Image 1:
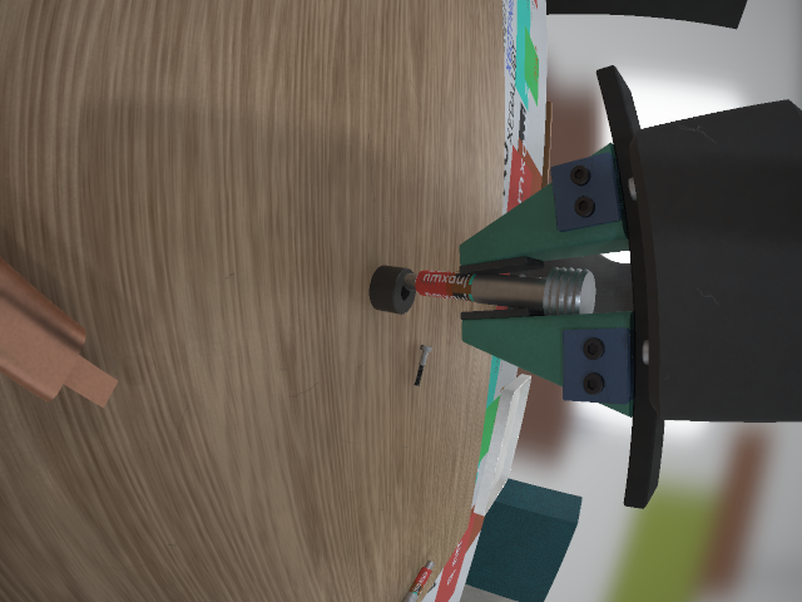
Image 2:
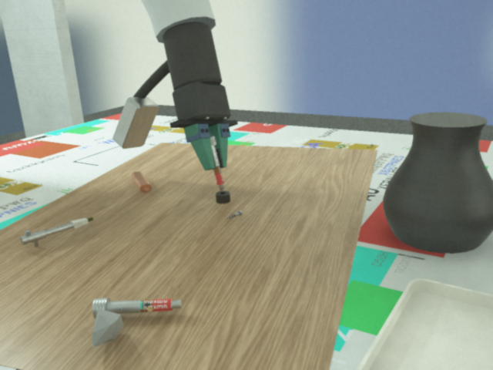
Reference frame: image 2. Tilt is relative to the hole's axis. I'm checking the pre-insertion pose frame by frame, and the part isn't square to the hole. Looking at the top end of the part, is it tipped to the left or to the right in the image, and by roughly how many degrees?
To the left, about 11°
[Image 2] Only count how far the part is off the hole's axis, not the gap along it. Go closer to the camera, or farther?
Closer.
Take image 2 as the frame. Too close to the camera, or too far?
Too far.
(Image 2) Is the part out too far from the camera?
Yes
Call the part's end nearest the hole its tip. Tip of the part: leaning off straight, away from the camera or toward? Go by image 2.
Toward
